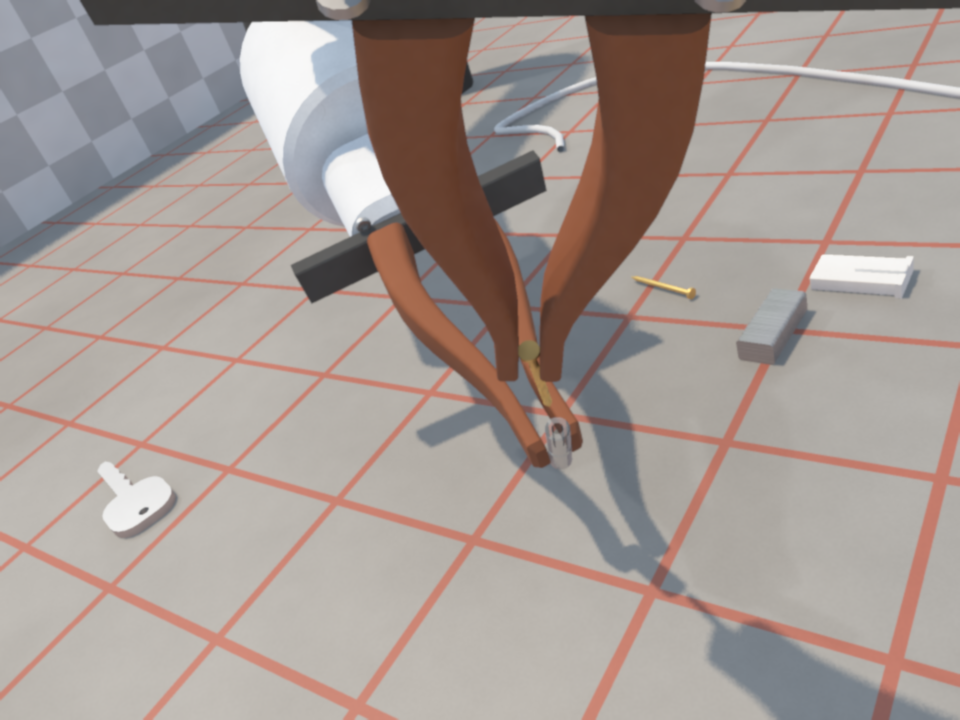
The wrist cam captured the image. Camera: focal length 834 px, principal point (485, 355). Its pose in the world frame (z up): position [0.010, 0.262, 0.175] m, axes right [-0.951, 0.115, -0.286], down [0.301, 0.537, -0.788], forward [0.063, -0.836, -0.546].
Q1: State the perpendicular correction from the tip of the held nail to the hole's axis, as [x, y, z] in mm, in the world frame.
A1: [-0.6, 3.0, -1.8]
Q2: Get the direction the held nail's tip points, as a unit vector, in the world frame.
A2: [-0.01, -0.49, -0.87]
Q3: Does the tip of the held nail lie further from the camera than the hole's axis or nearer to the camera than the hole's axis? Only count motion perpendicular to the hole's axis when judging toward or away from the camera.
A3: Further
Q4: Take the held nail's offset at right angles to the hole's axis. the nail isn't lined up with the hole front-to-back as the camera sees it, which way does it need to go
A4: forward, toward the camera
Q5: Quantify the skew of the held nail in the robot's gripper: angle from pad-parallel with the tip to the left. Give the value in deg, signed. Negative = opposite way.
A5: -9
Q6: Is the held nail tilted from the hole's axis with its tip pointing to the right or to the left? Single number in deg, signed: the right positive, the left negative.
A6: +5
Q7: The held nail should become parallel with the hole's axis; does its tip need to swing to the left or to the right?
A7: Left
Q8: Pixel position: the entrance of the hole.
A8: (557, 428)
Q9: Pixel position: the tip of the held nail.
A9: (549, 406)
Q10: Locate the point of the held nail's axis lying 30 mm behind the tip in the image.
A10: (528, 350)
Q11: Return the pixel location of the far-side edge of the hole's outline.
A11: (556, 422)
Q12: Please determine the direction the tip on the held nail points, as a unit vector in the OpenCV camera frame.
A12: [0.20, 0.42, 0.88]
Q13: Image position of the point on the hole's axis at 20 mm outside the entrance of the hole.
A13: (553, 395)
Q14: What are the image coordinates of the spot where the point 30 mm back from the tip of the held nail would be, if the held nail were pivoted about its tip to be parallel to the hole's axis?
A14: (542, 349)
